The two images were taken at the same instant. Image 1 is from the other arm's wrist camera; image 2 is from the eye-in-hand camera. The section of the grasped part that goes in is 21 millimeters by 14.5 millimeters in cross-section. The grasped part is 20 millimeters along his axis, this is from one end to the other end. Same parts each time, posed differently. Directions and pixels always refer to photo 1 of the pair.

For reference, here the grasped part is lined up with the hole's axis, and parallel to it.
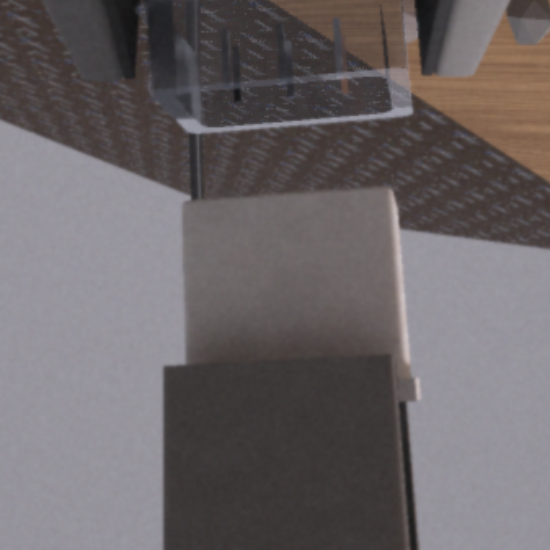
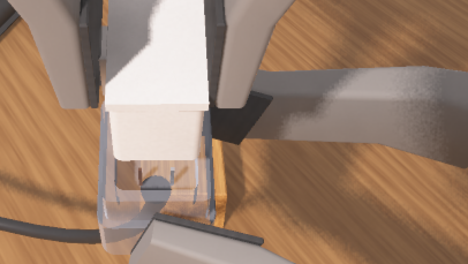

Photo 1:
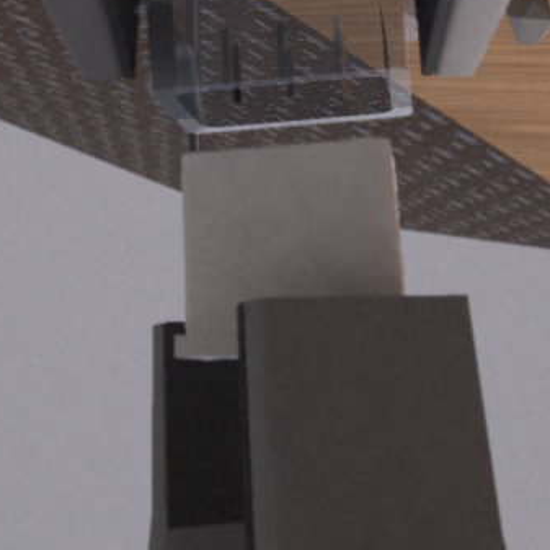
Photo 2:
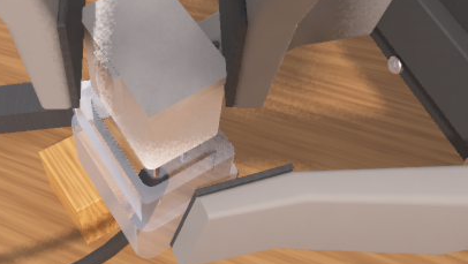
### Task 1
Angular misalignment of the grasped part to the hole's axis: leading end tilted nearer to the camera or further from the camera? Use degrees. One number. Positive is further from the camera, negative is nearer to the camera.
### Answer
0

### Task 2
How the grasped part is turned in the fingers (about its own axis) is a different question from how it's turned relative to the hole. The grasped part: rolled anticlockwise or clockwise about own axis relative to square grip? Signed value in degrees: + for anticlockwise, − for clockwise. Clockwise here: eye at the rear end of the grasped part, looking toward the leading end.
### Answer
+31

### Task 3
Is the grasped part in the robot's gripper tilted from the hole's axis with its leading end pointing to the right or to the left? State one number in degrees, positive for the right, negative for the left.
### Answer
0

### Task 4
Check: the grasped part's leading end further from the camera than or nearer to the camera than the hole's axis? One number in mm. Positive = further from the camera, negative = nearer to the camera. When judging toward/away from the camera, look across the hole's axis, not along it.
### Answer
0.0

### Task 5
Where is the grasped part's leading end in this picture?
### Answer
(292, 158)

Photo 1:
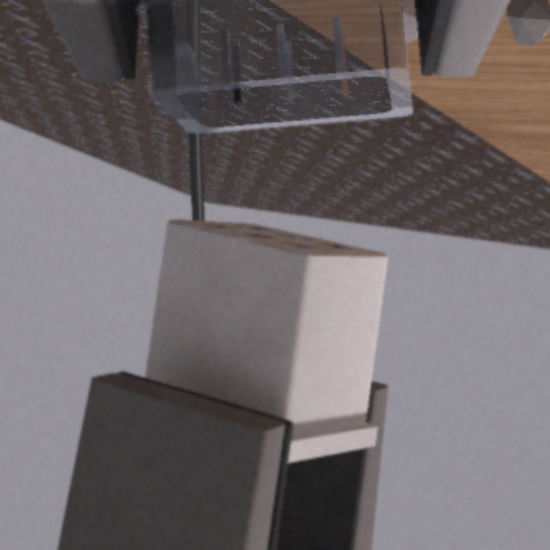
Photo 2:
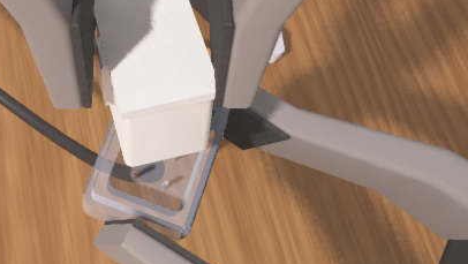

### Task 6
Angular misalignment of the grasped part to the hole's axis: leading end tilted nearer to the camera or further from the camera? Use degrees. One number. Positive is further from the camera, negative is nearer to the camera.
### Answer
-13

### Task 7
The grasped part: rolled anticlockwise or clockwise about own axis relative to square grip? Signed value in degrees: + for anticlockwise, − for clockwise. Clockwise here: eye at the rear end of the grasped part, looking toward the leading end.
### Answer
+14

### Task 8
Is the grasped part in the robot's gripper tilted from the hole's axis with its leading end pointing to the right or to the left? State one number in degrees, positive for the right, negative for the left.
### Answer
+11

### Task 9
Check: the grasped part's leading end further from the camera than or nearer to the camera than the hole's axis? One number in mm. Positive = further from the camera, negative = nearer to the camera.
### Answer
+5.1

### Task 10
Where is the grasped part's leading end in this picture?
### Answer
(275, 236)

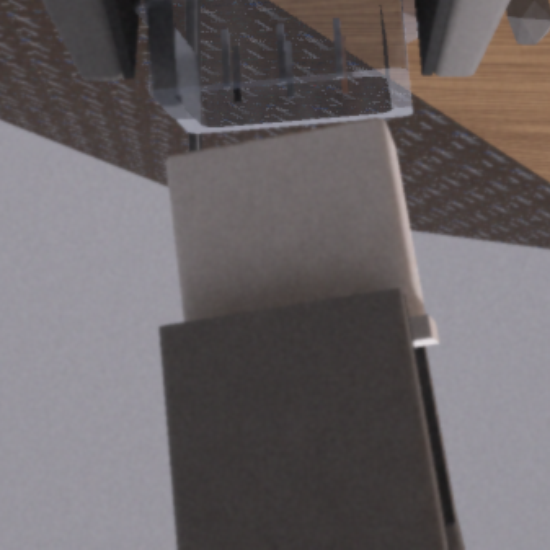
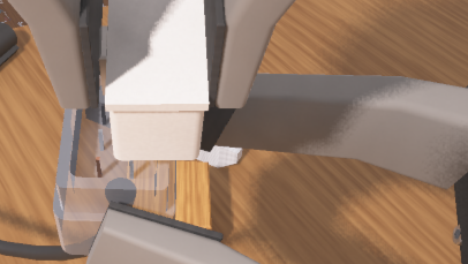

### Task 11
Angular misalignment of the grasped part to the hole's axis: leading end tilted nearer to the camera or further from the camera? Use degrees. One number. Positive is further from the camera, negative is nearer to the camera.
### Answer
+1

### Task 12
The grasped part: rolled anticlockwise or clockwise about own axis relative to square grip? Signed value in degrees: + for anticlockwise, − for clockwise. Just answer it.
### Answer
0

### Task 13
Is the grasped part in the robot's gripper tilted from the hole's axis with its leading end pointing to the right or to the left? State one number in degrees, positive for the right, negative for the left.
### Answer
-5

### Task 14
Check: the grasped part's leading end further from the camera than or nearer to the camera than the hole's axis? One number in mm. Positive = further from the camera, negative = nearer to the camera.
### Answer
-7.3

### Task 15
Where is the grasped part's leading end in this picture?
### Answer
(284, 151)
